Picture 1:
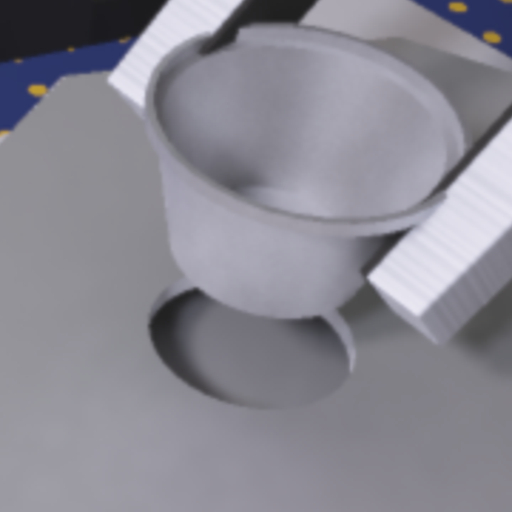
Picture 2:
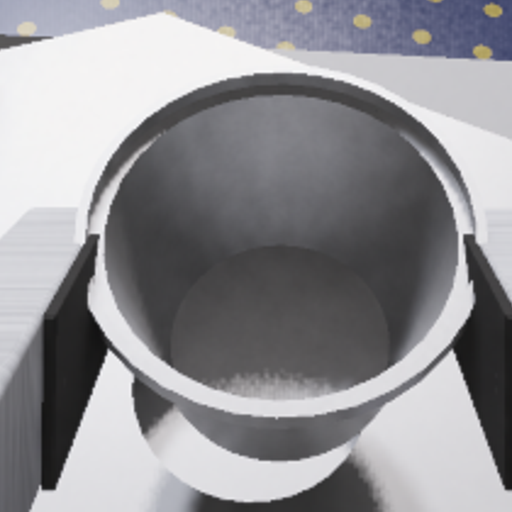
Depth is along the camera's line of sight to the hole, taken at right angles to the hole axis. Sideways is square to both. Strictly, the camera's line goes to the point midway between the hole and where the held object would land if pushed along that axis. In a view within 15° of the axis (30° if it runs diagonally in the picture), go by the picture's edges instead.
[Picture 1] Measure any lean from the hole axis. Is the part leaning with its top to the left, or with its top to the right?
Top to the right

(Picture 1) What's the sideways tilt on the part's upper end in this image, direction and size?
Right, 2°

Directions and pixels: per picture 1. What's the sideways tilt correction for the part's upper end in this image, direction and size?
Left, 2°

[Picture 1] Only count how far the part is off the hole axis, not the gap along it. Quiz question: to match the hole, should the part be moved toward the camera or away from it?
Toward it

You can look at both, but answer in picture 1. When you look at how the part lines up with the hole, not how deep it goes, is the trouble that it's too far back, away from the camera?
Yes

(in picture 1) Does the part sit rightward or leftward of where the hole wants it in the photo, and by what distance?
Leftward, 0.7 mm
